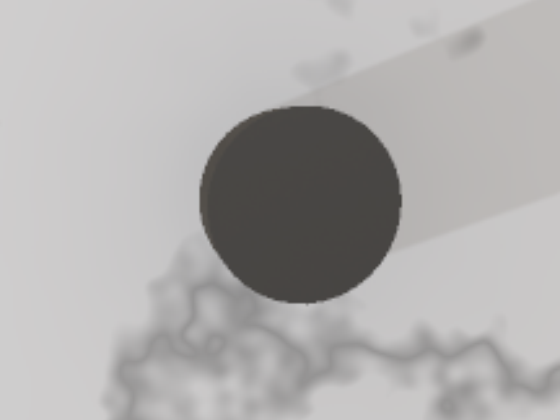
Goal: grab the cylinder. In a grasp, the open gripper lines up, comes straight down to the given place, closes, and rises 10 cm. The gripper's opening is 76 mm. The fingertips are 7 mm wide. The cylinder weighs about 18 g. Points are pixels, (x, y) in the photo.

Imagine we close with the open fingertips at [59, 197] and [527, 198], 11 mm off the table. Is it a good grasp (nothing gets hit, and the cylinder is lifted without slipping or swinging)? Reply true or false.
true
